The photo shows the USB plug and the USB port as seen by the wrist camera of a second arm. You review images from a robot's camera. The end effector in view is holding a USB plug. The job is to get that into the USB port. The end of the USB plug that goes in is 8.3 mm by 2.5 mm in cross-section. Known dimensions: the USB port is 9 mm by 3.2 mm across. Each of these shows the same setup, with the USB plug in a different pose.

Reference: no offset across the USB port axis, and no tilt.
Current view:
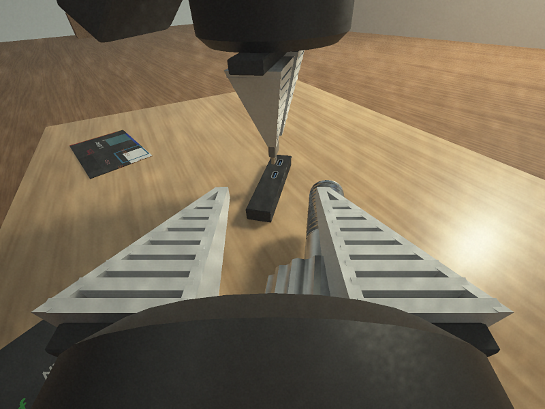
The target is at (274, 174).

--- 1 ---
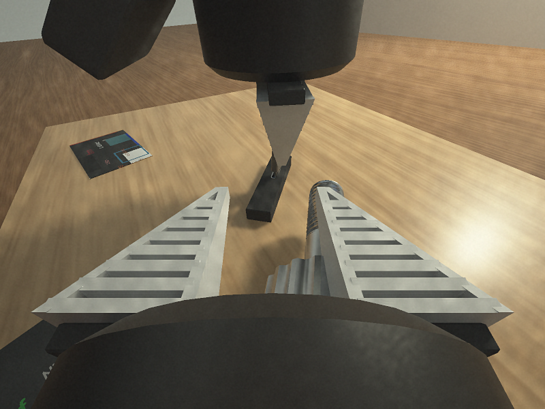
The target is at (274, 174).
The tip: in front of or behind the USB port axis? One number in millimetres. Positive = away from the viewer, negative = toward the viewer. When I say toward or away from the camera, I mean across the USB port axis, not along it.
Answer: -0.3

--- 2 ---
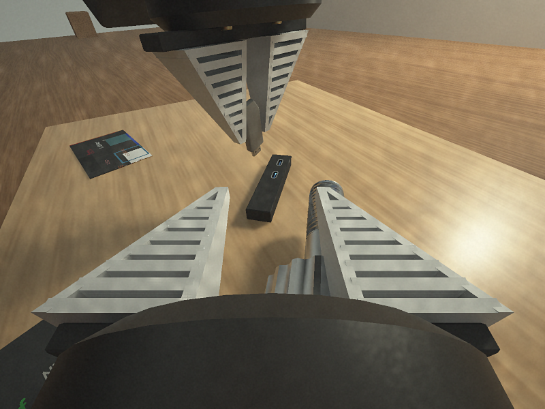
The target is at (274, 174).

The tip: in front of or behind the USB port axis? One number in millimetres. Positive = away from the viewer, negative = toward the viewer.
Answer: -3.4

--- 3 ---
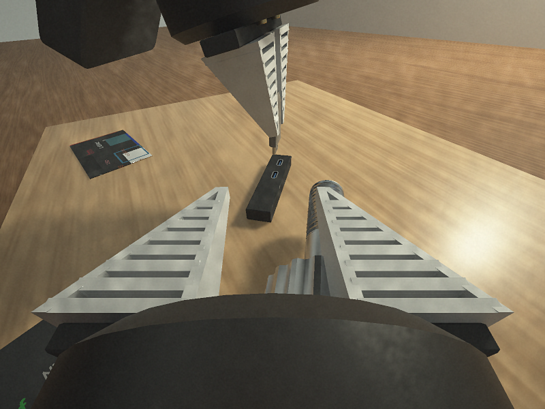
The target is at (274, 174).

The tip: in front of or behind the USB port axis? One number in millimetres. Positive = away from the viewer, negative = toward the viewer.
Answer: -1.6

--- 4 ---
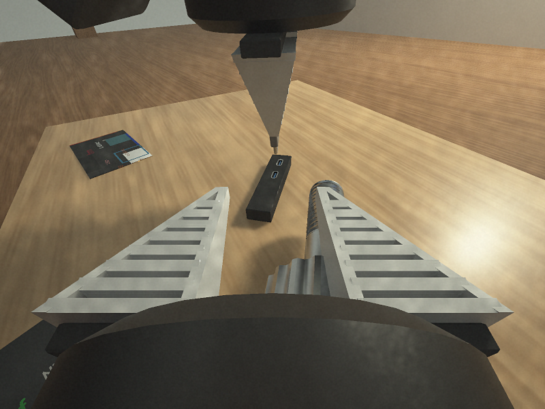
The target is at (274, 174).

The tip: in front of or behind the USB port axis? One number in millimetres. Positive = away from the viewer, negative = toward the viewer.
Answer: -0.6

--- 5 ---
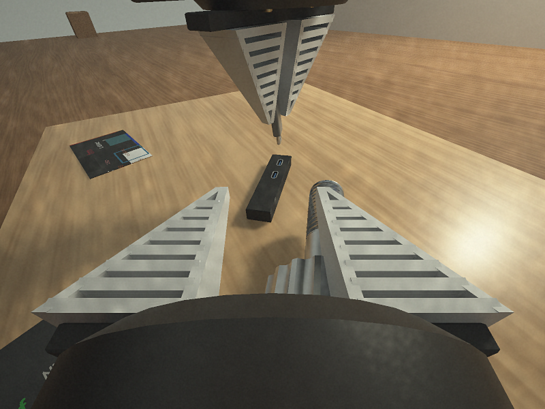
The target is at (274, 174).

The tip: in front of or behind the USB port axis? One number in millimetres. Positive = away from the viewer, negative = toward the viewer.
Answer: +1.6

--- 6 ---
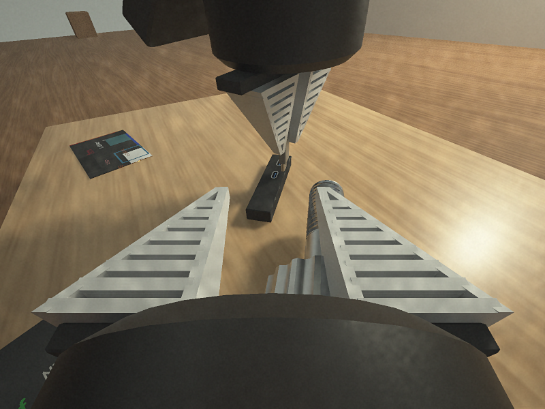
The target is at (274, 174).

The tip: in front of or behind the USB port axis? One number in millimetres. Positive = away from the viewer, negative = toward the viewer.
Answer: +1.0

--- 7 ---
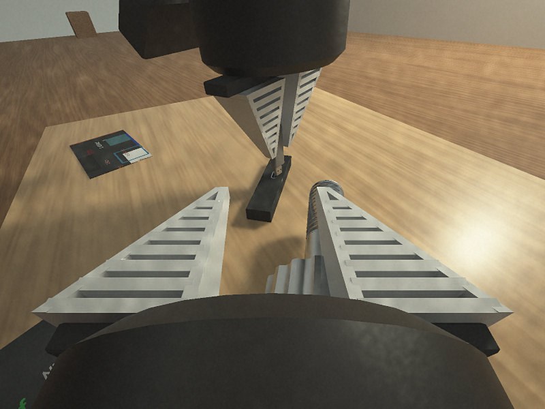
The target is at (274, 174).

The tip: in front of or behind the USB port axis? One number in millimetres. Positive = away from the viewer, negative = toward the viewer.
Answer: -0.5
